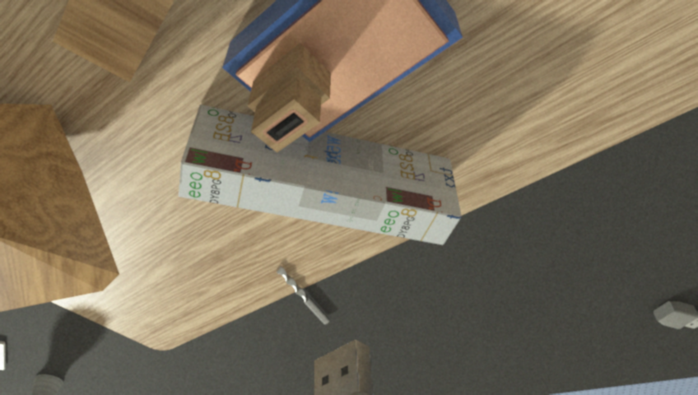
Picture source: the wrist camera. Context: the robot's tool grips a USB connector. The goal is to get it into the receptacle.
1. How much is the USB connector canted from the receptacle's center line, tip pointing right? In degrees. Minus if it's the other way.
-3
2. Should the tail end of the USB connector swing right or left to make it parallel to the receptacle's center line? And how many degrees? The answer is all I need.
left, 3 deg
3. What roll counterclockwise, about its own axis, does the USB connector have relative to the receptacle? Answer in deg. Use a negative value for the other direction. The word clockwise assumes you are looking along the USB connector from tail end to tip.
2
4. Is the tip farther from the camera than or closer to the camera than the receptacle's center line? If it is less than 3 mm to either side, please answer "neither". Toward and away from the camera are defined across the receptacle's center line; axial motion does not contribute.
neither
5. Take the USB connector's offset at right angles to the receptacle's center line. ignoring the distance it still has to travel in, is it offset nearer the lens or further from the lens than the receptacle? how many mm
nearer the lens, 2 mm
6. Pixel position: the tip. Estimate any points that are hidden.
[341, 353]
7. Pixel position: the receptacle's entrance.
[285, 127]
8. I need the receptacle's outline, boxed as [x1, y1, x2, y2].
[265, 111, 305, 141]
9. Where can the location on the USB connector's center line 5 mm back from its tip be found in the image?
[342, 375]
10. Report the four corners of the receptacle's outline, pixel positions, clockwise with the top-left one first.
[265, 132], [293, 111], [305, 121], [276, 141]
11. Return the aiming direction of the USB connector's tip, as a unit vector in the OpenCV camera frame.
[-0.05, -0.70, 0.71]
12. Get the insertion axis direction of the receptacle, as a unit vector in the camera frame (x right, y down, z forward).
[0.00, -0.72, 0.69]
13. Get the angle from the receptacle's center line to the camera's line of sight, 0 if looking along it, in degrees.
39 deg
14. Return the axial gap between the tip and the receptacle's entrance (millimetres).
76 mm
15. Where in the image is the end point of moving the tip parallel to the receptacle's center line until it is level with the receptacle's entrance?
[343, 126]
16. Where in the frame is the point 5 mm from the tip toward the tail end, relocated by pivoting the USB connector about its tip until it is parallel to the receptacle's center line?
[341, 376]
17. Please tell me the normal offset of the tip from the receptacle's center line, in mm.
18 mm
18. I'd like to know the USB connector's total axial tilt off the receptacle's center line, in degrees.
3 deg
